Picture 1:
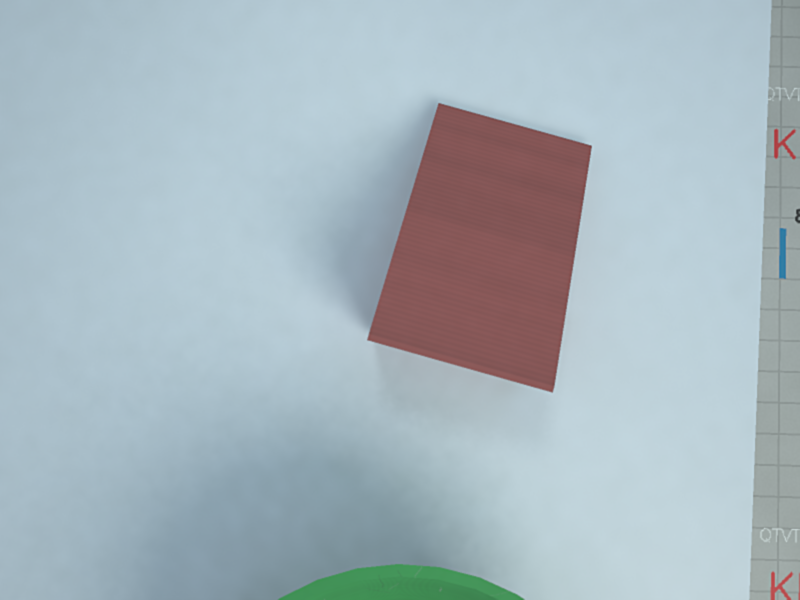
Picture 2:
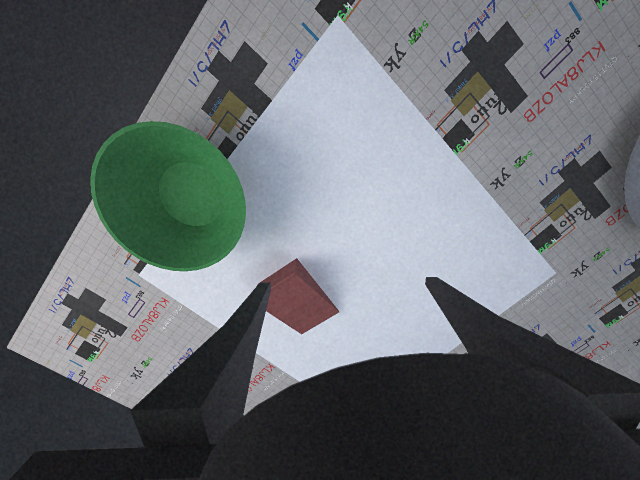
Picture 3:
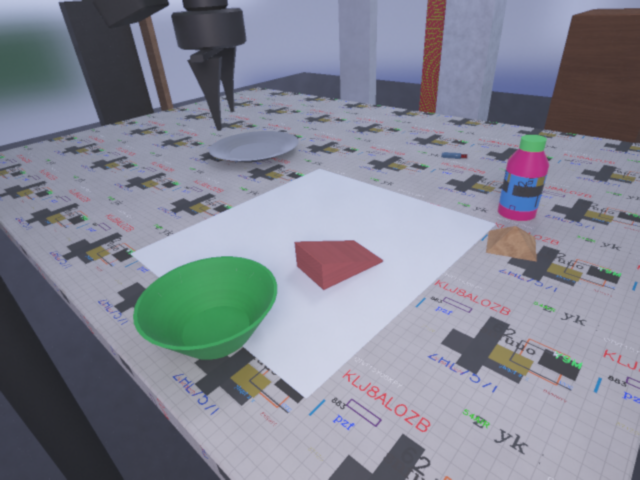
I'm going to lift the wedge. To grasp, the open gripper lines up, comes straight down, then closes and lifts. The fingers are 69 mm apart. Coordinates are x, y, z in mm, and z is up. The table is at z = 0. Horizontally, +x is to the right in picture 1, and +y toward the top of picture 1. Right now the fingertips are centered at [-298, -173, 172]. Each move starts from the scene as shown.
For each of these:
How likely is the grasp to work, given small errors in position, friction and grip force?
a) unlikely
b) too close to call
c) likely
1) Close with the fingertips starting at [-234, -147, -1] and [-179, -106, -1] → a
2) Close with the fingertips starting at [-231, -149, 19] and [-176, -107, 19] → a
